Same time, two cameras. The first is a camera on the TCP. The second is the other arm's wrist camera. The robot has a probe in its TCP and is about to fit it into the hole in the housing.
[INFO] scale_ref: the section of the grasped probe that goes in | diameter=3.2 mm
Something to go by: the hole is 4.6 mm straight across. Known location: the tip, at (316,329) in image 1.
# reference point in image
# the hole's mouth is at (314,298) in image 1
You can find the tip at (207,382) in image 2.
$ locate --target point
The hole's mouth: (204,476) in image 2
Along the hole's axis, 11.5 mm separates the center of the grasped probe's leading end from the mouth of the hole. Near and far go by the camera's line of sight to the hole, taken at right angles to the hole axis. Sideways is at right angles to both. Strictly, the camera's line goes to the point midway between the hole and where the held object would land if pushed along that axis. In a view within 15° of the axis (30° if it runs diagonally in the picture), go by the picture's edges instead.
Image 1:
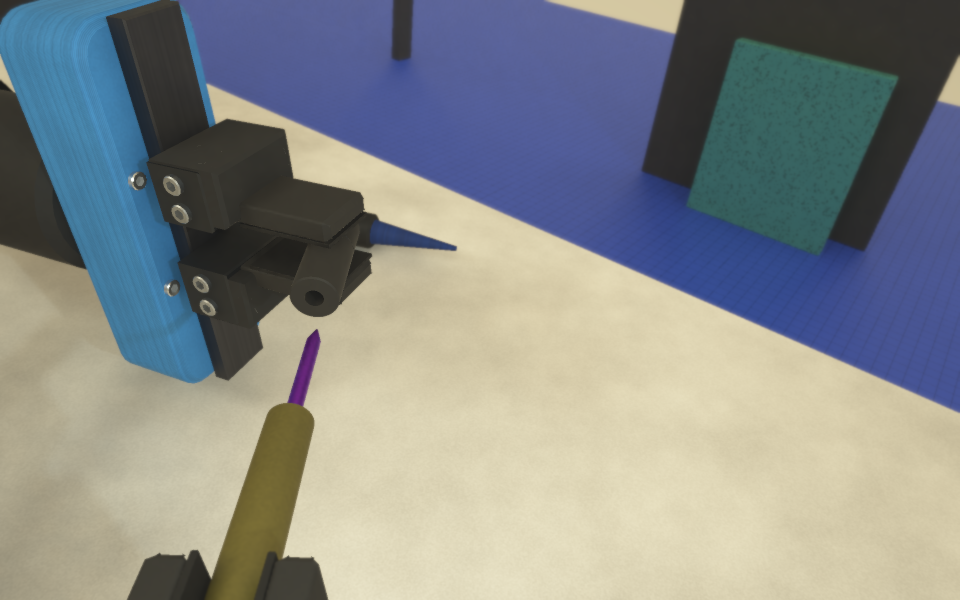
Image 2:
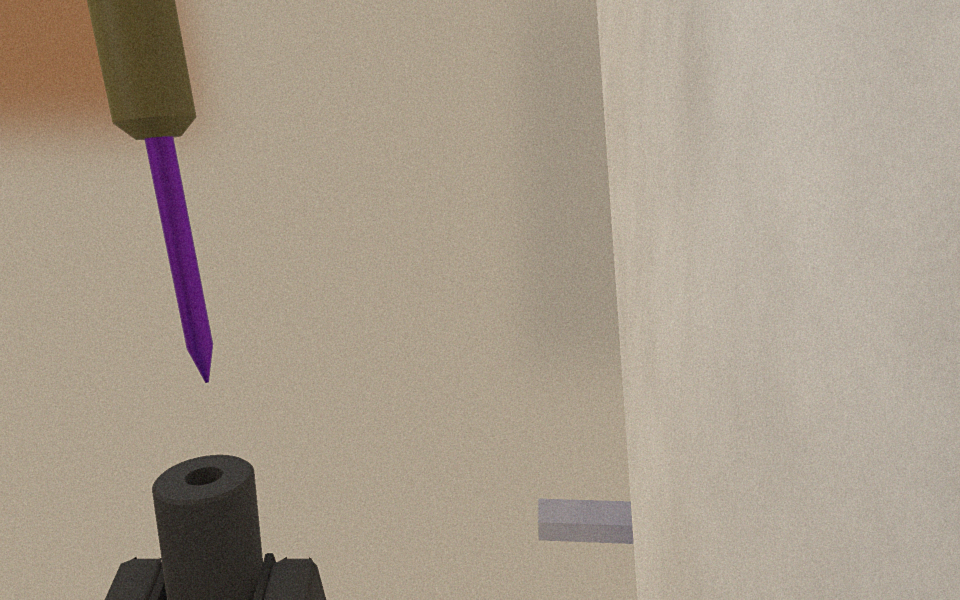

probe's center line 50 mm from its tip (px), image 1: (269,492)
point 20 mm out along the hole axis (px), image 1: (295,352)
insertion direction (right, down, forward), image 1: [0.01, -0.59, 0.81]
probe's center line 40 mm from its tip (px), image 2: (141,48)
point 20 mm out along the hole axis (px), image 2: (186,324)
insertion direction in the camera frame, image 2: [0.00, 0.96, 0.26]
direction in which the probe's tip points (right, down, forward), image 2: [0.10, 0.97, 0.21]
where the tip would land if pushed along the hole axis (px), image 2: (216,464)
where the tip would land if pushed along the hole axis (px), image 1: (326,300)
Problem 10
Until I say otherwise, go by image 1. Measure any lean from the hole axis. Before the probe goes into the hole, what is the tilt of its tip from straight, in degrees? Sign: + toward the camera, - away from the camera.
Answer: -7°
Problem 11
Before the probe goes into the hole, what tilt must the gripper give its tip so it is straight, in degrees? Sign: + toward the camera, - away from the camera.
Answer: +7°
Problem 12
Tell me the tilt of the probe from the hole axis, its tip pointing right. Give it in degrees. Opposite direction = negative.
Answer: -1
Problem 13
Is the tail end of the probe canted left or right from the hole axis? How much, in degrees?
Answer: right, 1 degree
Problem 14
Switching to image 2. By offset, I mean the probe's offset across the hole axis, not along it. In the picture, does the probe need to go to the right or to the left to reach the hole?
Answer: It needs to go to the left.
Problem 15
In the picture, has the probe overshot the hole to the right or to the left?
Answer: It has overshot to the right.
